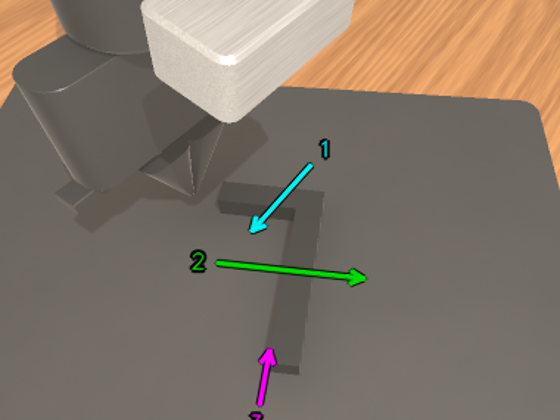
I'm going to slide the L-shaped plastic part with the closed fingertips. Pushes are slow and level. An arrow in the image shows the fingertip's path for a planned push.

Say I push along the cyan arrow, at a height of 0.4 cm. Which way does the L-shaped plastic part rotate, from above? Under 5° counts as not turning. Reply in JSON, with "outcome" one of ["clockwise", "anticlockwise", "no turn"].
{"outcome": "anticlockwise"}
